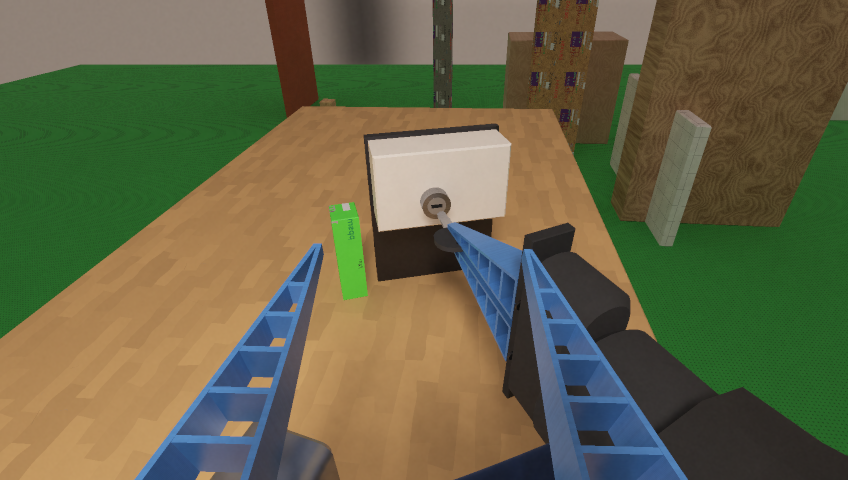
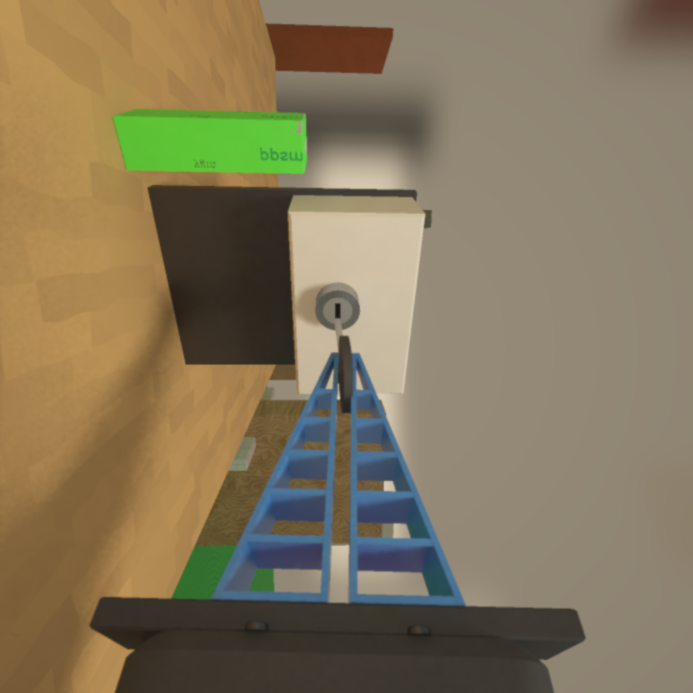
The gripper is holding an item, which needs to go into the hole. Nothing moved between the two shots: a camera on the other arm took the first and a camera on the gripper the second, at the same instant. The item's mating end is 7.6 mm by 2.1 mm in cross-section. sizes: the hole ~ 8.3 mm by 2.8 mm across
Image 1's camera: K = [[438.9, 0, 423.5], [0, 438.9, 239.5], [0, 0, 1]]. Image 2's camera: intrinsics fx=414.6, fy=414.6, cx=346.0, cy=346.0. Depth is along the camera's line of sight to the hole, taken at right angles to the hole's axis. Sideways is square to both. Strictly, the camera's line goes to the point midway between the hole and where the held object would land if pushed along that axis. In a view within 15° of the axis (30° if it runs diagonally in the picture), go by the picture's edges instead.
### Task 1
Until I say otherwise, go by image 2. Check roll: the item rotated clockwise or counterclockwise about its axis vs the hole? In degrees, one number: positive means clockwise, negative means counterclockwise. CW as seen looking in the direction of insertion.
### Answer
0
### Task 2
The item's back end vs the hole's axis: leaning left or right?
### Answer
Right
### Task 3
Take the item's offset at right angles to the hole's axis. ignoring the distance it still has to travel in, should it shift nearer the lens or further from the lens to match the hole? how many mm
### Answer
nearer the lens, 1.2 mm
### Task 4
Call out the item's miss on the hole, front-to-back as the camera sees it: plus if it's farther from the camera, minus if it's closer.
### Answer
+1.2 mm
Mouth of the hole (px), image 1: (436, 206)
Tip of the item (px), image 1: (441, 212)
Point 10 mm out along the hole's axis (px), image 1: (440, 212)
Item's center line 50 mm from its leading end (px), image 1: (460, 247)
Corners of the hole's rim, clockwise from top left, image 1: (431, 205), (442, 203), (442, 207), (431, 208)
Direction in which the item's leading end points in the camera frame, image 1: [-0.20, -0.47, 0.86]
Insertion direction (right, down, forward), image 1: [-0.20, -0.52, 0.83]
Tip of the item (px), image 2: (337, 323)
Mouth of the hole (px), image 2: (337, 311)
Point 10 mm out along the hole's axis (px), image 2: (338, 321)
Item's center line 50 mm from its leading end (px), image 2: (347, 392)
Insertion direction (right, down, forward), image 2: [-0.04, -0.52, 0.85]
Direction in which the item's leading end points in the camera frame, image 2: [-0.09, -0.52, 0.85]
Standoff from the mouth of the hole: 9.5 mm
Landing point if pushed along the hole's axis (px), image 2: (336, 313)
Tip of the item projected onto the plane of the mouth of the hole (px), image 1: (438, 206)
